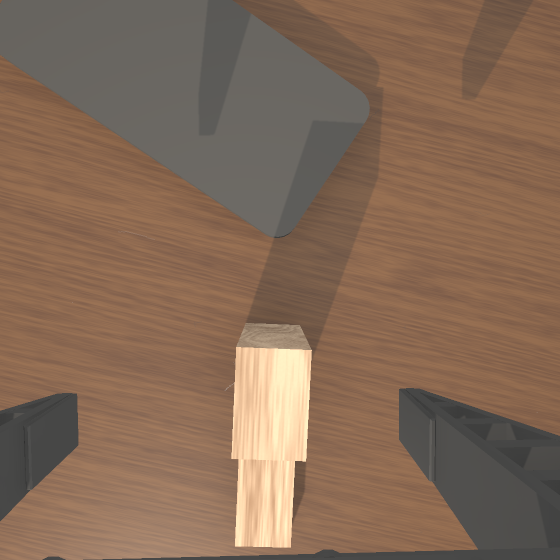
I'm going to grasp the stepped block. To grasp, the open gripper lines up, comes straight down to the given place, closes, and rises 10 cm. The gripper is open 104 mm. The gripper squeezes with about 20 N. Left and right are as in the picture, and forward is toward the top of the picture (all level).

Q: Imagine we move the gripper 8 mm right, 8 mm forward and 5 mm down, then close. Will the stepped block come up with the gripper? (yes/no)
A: no

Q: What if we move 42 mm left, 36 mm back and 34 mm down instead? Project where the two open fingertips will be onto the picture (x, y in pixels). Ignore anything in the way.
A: (19, 472) and (271, 467)

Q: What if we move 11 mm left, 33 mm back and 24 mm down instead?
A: (82, 477) and (349, 471)
